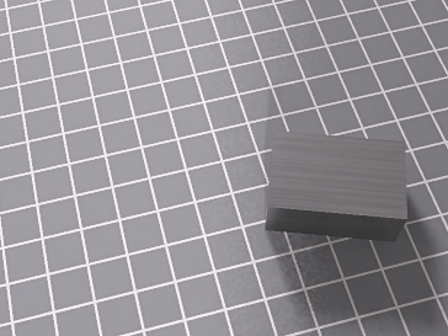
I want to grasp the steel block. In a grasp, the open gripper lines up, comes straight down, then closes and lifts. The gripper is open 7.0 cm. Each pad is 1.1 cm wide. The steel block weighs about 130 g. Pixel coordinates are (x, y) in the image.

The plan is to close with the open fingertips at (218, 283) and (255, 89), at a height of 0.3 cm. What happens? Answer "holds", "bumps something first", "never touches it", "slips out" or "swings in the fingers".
never touches it
